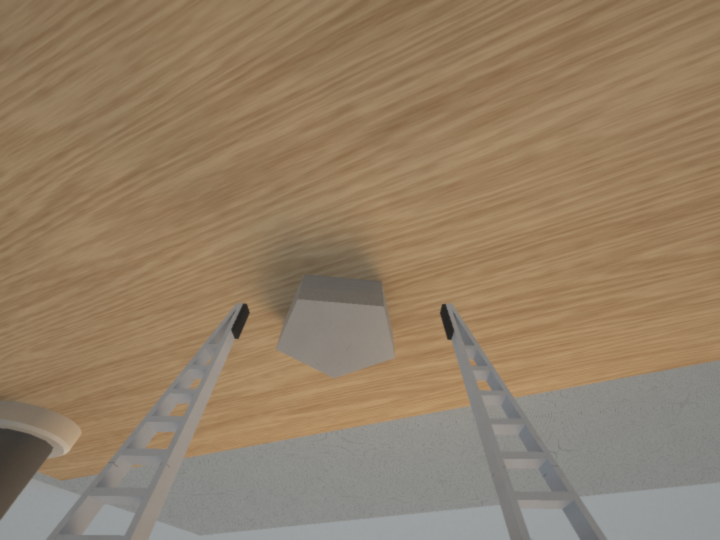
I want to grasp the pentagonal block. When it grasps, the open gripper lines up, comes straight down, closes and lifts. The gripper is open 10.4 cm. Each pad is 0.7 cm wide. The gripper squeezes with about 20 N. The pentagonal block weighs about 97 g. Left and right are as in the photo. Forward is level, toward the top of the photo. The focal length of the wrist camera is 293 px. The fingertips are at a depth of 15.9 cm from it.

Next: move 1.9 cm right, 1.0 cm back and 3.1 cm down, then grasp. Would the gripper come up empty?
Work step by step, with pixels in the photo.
Open fingertips: [296, 284] and [457, 285]
Their height above the table: 0.6 cm
Way in: clear.
The fingers overlap it by 1.8 cm from their tips.
They meet a corner or a slope.
That's too steep for friction to hold.
Answer: Yes
